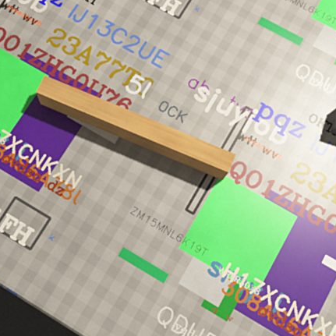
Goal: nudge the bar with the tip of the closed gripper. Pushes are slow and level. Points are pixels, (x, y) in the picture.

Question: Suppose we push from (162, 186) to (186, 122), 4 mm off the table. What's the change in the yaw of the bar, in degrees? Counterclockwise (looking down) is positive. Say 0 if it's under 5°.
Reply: 25
